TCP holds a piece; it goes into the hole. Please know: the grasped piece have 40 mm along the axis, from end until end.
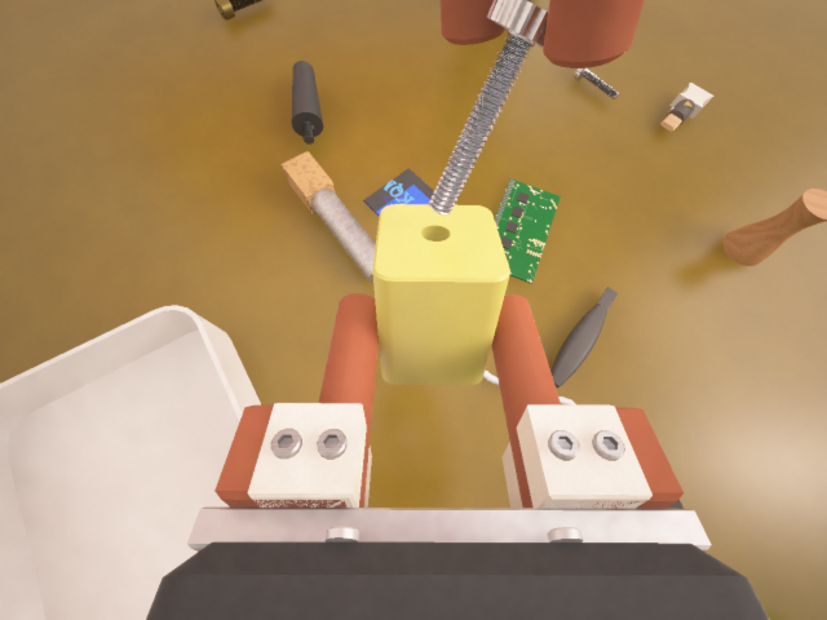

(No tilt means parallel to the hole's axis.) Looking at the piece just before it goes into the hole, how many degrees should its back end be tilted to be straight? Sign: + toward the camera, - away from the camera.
+4°
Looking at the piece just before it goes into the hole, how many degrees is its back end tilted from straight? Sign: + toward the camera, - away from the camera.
-4°
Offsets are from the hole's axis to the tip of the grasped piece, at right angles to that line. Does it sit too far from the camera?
Yes.
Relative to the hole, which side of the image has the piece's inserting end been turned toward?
Left
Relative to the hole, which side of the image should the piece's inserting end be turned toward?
Right
